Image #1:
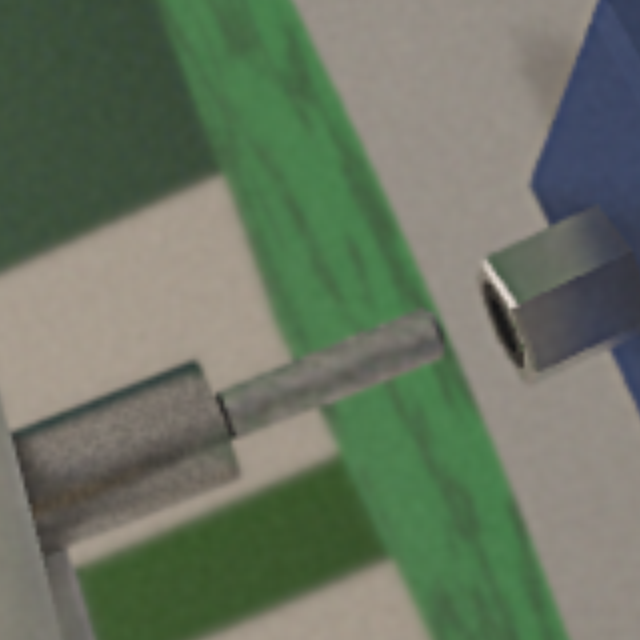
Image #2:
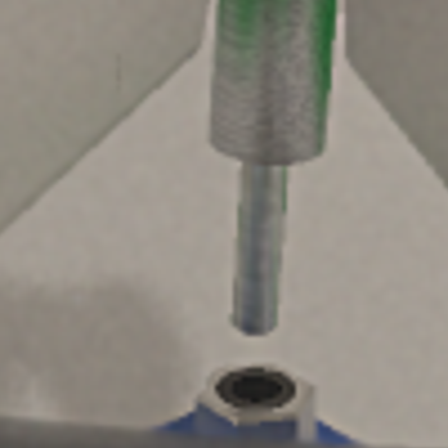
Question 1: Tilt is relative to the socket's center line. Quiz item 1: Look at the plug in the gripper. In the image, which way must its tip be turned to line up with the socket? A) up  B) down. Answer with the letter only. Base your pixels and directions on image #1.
A
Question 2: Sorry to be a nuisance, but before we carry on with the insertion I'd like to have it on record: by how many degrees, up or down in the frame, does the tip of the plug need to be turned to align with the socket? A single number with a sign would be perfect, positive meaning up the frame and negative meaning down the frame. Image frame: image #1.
+2.1°
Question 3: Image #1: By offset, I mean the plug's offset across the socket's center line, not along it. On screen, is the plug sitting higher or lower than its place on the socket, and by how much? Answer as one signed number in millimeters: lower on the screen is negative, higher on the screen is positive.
+1.6 mm
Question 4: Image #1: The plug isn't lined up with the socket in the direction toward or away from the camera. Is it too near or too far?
Too far
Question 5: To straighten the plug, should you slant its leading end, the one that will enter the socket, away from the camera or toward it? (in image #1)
toward
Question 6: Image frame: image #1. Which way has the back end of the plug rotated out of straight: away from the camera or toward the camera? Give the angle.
Toward the camera, 1.5°
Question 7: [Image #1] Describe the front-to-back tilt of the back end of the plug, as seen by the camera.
Leaning toward the camera
